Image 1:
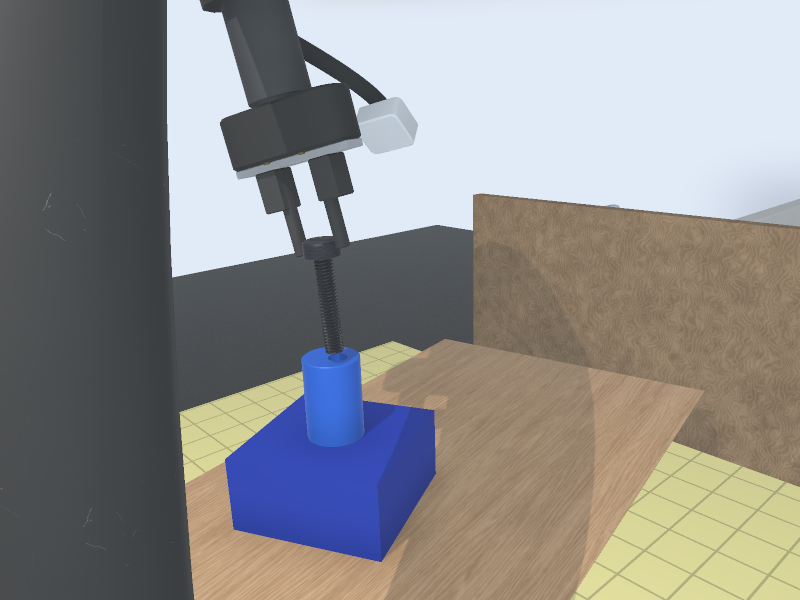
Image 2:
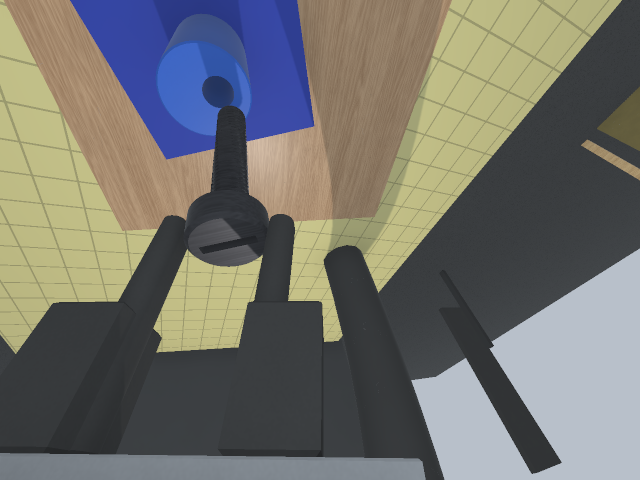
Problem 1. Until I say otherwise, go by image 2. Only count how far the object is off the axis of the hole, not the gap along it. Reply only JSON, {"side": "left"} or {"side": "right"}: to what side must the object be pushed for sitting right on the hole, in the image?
{"side": "left"}
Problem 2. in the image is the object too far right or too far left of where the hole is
too far right
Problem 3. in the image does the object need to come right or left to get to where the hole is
left
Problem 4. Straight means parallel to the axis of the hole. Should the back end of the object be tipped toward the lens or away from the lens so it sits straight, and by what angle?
Toward the lens, 3.0°
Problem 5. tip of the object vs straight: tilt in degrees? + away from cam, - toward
-3.0°
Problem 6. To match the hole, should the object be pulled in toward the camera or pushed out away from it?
Pulled in
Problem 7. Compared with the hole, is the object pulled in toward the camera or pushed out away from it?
Pushed out
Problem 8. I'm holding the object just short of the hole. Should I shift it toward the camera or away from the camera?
I should shift it toward the camera.
